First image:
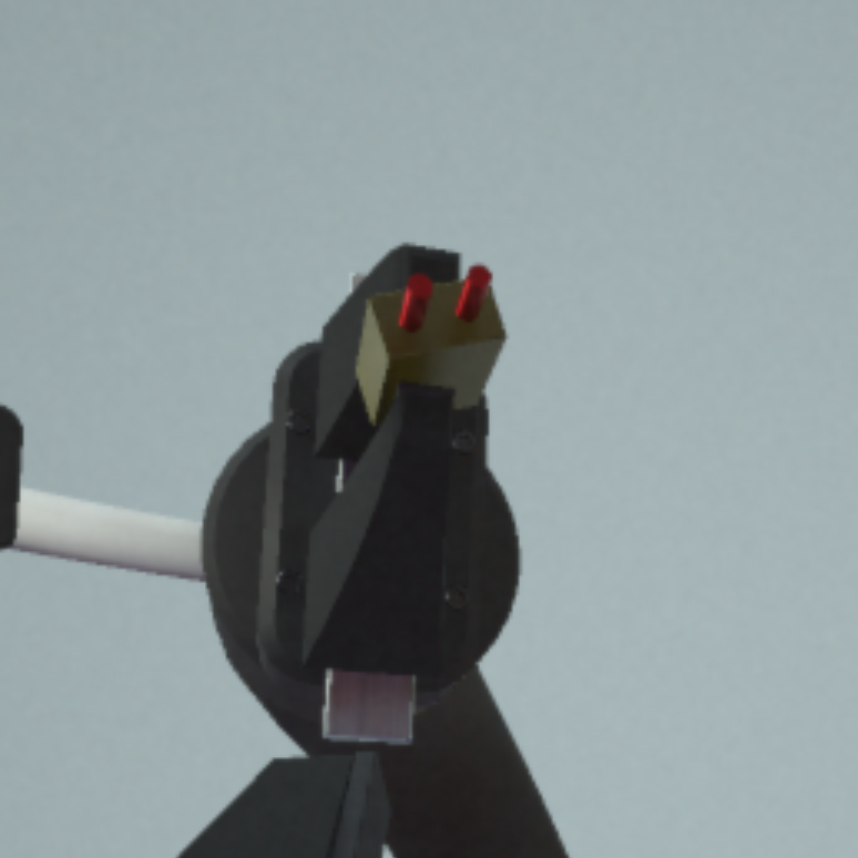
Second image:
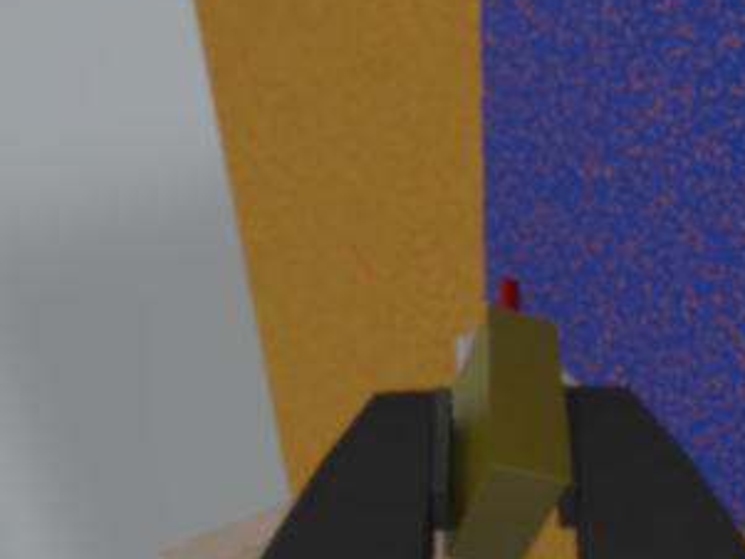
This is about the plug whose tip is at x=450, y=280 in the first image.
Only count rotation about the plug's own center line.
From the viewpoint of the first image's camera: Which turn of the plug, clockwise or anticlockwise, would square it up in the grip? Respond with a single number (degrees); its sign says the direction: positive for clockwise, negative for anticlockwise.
19.9

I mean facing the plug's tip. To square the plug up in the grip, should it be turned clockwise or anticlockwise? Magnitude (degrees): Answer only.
clockwise, 19.9°

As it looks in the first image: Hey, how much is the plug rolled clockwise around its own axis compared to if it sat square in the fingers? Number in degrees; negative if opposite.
-19.9

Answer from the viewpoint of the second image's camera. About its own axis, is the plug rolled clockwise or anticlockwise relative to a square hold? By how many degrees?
clockwise, 19.9°
